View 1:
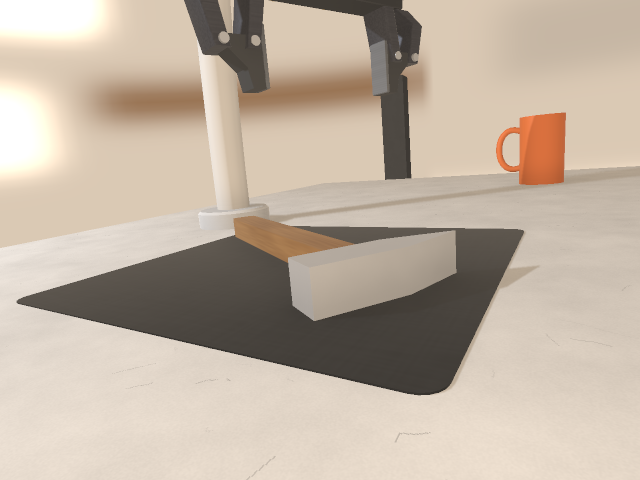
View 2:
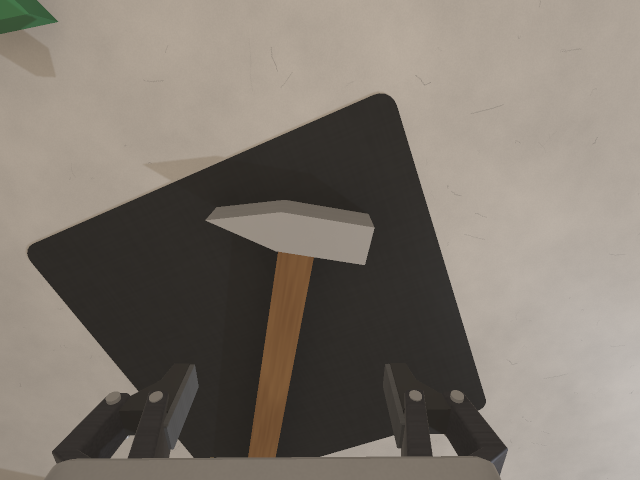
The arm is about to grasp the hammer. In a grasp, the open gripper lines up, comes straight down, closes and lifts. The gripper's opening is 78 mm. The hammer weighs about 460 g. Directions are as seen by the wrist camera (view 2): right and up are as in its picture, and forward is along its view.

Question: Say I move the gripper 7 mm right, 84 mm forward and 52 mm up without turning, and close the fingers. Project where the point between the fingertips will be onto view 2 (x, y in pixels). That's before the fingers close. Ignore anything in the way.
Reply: (311, 246)

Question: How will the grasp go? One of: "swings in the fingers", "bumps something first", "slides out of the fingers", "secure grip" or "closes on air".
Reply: secure grip
